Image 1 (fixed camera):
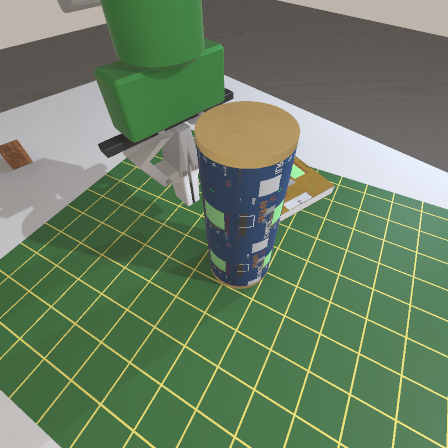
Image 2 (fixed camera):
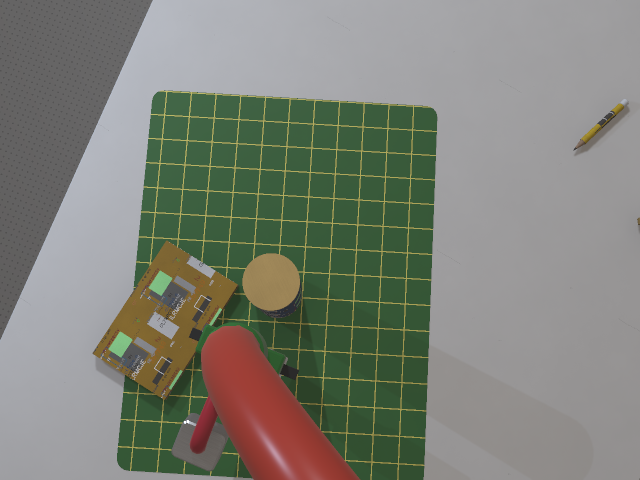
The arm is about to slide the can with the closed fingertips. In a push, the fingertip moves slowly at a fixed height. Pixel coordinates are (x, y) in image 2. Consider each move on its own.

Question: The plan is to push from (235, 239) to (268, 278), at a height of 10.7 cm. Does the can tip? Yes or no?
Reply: Yes

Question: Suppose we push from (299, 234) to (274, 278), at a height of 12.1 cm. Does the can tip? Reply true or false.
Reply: true

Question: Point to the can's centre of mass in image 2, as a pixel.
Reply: (274, 288)
